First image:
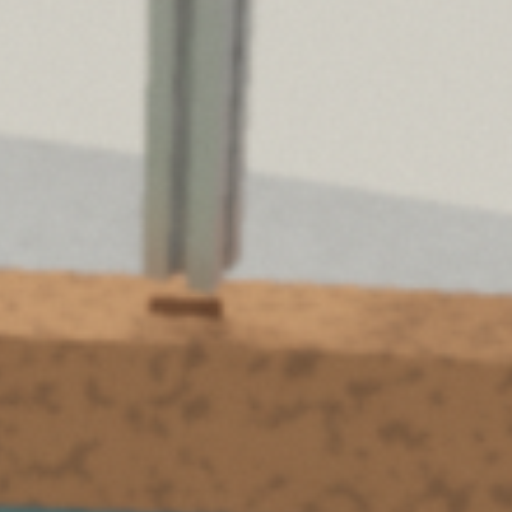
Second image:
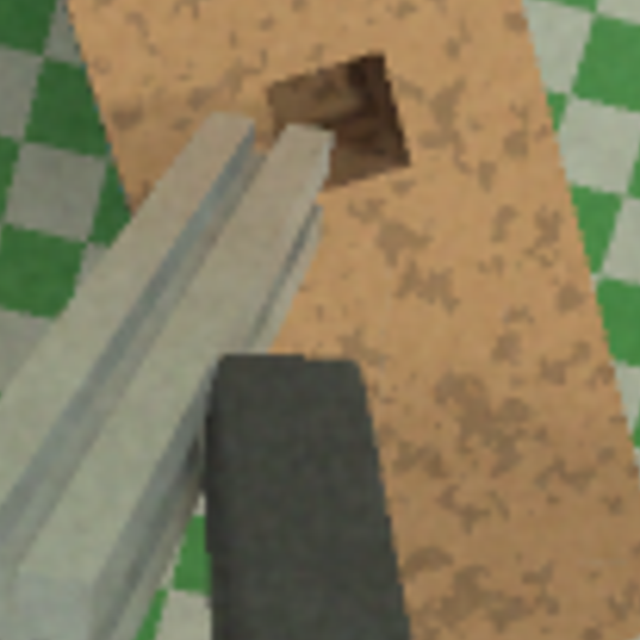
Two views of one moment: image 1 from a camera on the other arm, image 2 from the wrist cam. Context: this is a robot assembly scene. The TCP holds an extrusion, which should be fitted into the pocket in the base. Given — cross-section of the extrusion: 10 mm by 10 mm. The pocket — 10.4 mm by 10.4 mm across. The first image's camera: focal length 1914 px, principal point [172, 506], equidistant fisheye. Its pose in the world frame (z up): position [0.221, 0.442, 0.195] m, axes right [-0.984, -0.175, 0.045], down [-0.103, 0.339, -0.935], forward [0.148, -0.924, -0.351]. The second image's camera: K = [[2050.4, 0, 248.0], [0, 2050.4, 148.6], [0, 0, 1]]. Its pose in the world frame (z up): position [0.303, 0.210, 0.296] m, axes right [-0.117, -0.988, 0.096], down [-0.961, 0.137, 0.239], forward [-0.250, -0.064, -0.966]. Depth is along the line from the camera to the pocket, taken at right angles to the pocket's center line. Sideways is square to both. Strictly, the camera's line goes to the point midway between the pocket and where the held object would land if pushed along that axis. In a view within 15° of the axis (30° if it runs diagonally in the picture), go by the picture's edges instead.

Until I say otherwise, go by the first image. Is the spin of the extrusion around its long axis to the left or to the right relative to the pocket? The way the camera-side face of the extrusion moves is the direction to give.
Left
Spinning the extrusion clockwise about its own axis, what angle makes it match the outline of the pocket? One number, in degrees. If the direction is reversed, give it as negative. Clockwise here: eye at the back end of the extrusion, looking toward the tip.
-22
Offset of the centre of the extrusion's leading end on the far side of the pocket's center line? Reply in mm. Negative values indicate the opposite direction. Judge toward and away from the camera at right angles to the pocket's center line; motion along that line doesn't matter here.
-7
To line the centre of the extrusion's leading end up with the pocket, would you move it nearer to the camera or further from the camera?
Further
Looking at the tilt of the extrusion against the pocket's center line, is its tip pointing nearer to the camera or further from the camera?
Further
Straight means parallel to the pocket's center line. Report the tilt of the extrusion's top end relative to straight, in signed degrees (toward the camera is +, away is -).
+17°
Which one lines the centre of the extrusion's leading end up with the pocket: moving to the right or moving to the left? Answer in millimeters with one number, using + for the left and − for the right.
+1
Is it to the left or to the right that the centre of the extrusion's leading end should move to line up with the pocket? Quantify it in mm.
Left, 1 mm
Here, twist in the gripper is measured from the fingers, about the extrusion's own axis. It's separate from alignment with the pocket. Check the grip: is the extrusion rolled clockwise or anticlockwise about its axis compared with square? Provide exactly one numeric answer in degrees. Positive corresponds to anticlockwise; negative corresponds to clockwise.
-3
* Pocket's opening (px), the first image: [185, 306]
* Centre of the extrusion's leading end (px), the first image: [191, 268]
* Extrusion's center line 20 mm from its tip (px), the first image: [196, 133]
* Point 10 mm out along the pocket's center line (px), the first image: [188, 235]
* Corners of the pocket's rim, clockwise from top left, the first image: [148, 295], [223, 299], [223, 318], [145, 314]
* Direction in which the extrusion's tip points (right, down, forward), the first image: [-0.03, 0.79, 0.61]
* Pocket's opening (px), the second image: [338, 125]
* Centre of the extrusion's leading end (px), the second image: [265, 179]
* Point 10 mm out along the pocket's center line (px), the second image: [355, 154]
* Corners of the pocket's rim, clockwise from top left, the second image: [262, 85], [381, 50], [412, 165], [295, 200]
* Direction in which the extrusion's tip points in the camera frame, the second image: [0.19, -0.30, 0.93]
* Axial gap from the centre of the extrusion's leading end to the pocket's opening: 7 mm
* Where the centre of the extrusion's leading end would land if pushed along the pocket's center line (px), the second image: [256, 157]
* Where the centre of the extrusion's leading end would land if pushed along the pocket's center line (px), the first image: [189, 320]
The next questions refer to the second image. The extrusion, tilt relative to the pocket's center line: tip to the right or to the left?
Right
